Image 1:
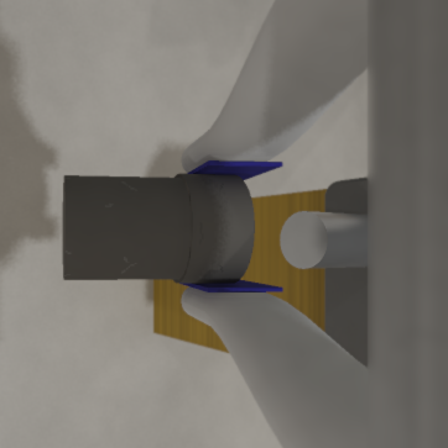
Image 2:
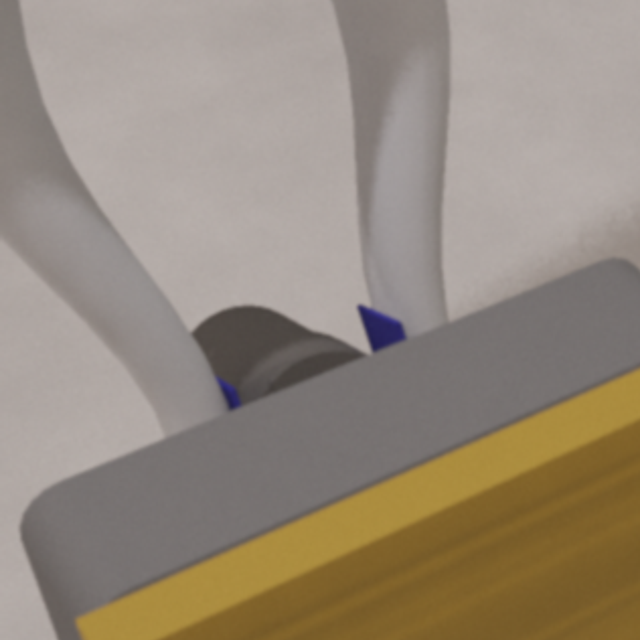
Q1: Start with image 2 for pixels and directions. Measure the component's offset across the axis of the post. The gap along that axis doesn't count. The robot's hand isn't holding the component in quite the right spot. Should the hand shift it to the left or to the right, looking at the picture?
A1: It should shift it to the left.
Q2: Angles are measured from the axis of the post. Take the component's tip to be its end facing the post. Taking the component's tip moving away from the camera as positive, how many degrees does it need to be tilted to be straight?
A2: 21°
